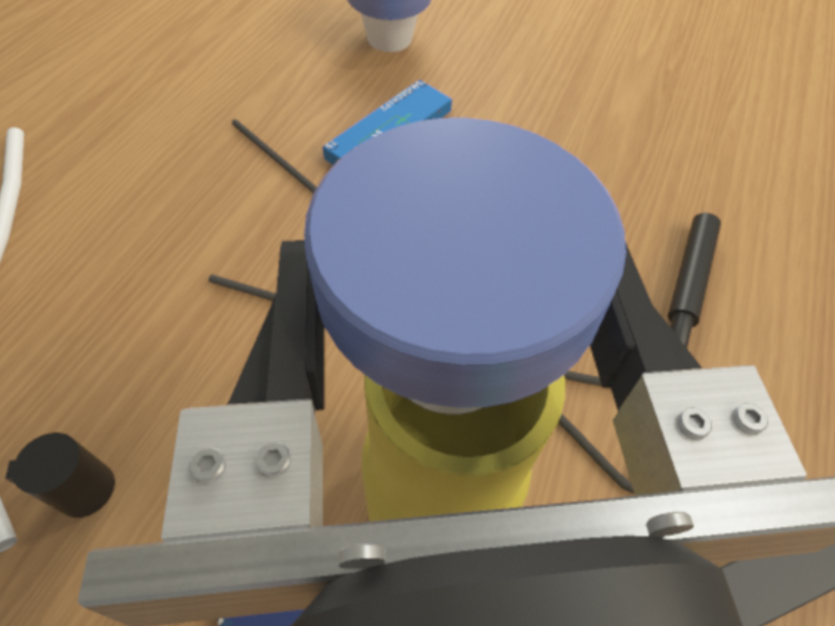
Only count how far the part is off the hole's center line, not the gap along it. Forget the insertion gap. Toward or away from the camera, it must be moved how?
Toward the camera
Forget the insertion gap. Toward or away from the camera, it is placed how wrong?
Too far away from the camera
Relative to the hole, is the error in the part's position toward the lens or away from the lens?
Away from the lens
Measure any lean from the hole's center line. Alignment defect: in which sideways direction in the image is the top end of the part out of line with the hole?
Left
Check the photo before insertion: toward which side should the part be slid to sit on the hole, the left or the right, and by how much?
The right, 3.4 mm
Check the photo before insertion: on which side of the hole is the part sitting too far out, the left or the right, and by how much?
The left, 3.4 mm
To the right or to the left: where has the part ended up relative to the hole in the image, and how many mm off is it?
To the left, 3.4 mm
